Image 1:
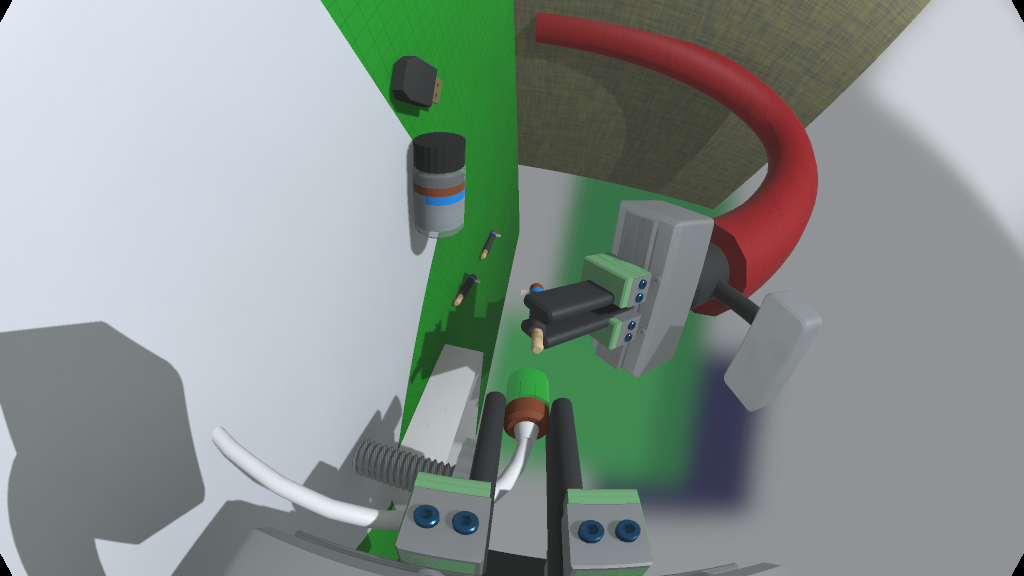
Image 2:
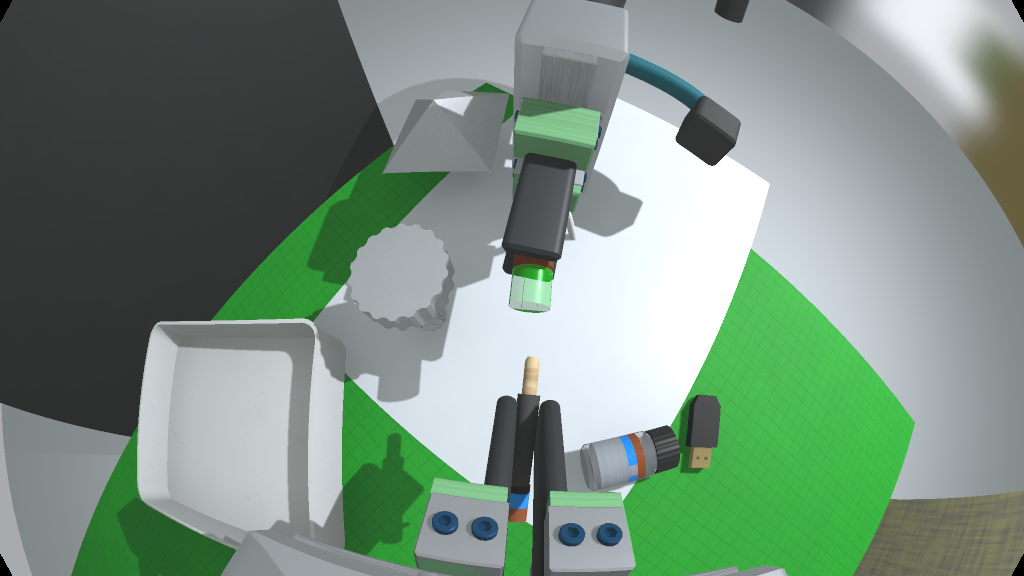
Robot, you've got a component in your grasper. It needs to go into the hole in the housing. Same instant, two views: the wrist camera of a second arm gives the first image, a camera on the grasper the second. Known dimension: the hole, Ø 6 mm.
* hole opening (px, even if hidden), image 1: (527, 383)
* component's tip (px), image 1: (537, 350)
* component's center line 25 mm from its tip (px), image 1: (536, 320)
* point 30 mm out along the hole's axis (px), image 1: (529, 340)
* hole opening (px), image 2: (529, 307)
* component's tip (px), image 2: (532, 357)
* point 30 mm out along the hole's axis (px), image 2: (521, 387)
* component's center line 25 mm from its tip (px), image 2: (525, 427)
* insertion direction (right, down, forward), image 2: [0.11, -0.95, 0.30]
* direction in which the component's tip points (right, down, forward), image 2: [0.11, -0.95, 0.30]
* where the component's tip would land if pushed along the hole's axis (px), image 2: (537, 305)
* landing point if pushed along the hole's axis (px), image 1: (537, 378)
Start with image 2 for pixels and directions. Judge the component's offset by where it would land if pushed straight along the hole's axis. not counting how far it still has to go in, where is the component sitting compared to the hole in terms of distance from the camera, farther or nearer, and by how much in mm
nearer, 3.2 mm
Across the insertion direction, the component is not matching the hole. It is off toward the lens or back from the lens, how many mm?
Toward the lens, 3.2 mm.
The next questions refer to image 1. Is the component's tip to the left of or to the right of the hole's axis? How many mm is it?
3.6 mm right
